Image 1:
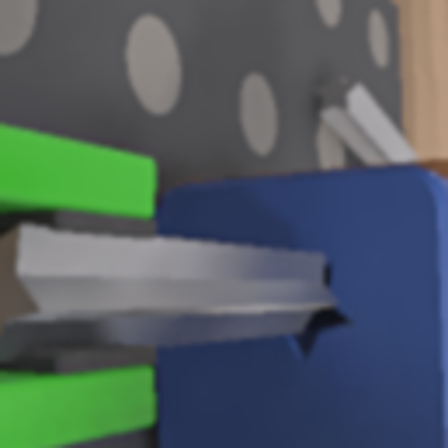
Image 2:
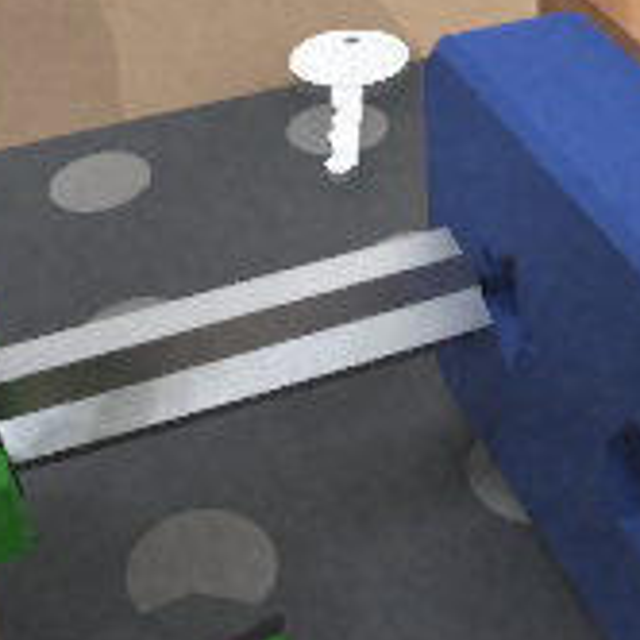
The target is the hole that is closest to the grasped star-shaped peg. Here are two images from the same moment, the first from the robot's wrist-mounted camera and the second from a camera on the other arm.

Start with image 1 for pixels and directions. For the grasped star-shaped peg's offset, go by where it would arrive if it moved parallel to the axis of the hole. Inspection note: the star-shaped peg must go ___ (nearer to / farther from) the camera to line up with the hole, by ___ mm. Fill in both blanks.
Farther from, 1.3 mm
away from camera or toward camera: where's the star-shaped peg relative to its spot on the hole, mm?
toward camera, 1.3 mm
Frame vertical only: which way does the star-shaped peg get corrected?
Toward the bottom
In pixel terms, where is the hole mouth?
(301, 308)
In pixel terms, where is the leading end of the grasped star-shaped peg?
(301, 289)
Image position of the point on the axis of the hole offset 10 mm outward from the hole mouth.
(278, 309)
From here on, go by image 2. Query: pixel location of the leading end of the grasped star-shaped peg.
(466, 284)
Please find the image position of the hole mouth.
(500, 301)
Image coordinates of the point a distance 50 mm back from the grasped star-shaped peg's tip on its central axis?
(59, 400)
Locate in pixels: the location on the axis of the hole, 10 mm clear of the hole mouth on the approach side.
(423, 324)
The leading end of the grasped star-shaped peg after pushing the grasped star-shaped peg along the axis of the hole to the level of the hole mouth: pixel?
(488, 277)
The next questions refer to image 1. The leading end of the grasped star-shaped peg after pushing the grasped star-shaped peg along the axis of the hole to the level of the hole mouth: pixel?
(307, 289)
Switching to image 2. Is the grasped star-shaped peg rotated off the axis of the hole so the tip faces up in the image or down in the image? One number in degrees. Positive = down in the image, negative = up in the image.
0
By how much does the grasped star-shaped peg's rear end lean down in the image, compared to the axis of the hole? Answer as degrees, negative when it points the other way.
0
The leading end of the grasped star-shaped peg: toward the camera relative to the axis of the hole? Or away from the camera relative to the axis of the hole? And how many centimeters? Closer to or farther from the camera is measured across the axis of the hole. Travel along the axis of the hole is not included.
away, 0.15 cm
